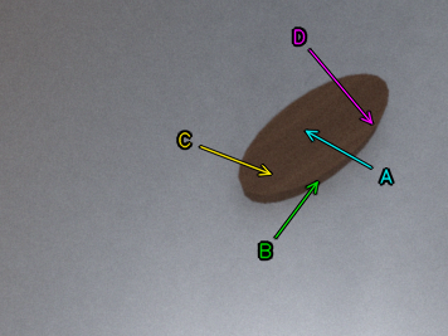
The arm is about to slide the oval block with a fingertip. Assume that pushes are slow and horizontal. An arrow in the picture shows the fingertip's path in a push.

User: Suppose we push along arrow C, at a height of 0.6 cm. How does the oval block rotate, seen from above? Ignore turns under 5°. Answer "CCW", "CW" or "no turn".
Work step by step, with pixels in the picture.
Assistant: The push goes from (200, 146) to (270, 173).
In the picture, it goes mostly right.
The center of mass is at (313, 140).
The push's line passes below the center of mass.
Pushing right, below the center of mass, turns it counterclockwise.
Answer: CCW
